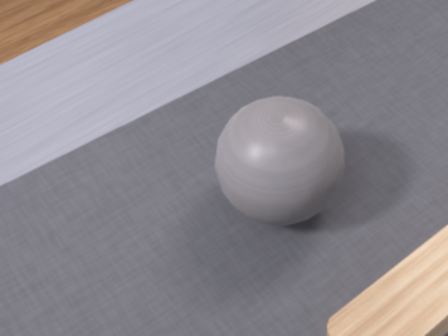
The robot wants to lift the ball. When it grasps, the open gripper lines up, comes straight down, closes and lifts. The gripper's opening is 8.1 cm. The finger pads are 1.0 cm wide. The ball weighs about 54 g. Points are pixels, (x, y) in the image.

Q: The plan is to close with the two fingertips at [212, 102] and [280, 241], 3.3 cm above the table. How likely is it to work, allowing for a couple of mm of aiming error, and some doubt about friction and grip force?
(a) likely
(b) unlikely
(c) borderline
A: c
